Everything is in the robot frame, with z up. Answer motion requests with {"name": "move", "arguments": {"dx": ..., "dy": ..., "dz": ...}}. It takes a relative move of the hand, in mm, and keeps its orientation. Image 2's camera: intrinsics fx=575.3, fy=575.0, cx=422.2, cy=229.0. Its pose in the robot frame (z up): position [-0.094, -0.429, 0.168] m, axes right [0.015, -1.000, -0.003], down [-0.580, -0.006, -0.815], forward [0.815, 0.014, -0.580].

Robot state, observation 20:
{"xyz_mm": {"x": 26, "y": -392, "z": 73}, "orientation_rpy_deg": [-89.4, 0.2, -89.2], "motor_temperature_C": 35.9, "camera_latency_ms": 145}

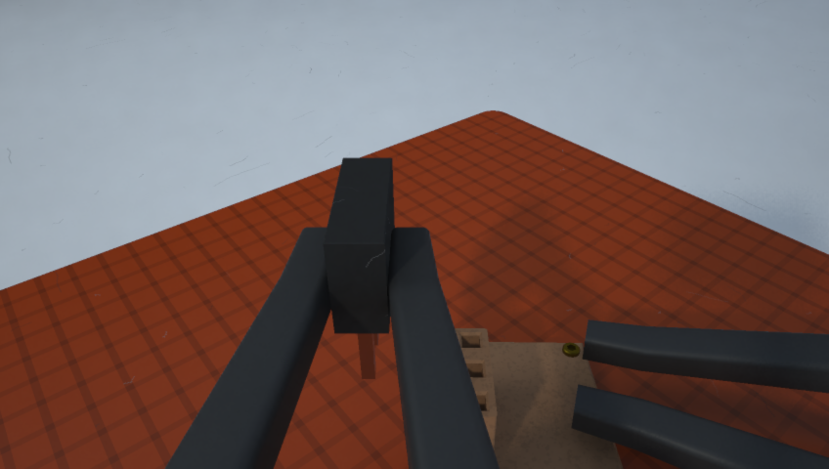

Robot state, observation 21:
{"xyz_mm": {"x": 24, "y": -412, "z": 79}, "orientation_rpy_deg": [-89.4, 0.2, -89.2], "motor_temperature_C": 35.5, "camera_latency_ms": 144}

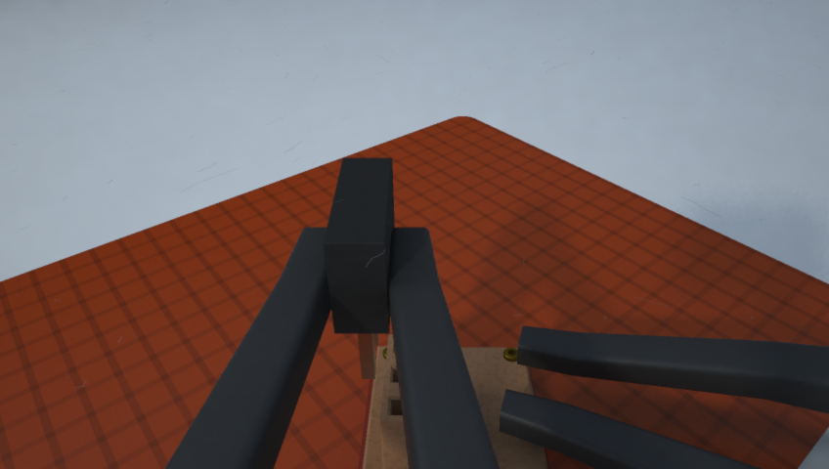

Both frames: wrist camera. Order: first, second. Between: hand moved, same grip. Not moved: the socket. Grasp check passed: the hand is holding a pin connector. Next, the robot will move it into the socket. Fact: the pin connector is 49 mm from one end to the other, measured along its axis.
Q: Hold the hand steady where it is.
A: {"name": "move", "arguments": {"dx": 0, "dy": 0, "dz": 0}}

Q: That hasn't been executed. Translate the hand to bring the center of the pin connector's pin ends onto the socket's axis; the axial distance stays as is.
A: {"name": "move", "arguments": {"dx": -2, "dy": -9, "dz": 0}}
